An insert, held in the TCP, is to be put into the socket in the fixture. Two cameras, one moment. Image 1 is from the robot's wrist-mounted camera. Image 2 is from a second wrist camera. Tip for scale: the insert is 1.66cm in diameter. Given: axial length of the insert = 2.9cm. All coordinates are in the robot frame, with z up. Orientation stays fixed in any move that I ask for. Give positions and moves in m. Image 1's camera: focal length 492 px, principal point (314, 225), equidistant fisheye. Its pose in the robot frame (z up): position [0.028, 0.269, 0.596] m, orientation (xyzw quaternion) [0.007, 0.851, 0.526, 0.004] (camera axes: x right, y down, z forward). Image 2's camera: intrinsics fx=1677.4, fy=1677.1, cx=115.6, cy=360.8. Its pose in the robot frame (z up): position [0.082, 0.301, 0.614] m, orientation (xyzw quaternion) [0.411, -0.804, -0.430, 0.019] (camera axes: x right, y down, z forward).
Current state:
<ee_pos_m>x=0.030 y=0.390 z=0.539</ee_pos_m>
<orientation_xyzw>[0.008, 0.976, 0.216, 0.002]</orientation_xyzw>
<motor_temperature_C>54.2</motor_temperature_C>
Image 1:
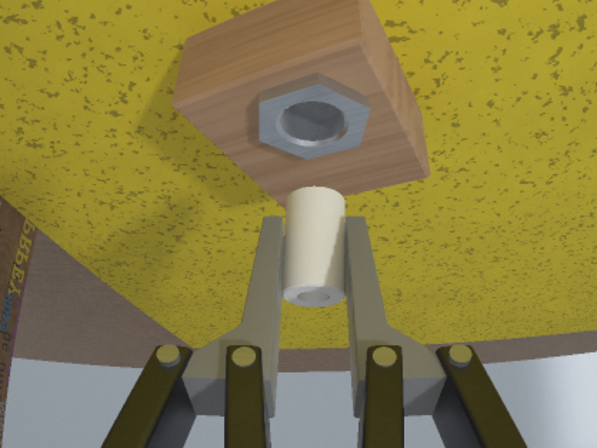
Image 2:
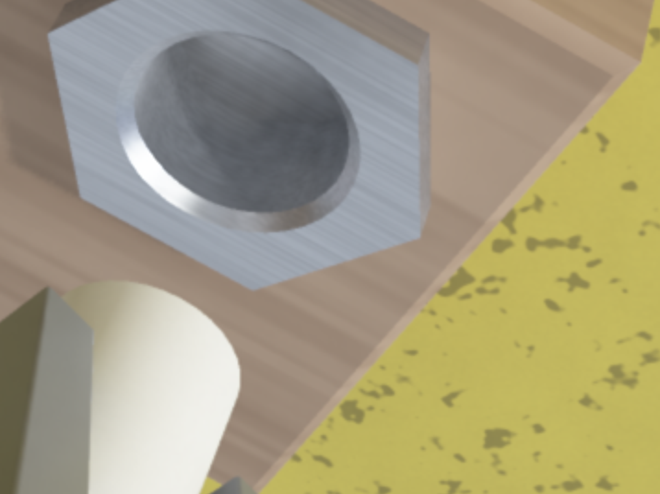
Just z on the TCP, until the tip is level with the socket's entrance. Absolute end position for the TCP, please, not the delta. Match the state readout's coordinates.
x=0.030 y=0.390 z=0.512

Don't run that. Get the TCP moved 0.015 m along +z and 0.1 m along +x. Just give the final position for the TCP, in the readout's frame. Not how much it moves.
x=0.130 y=0.390 z=0.554
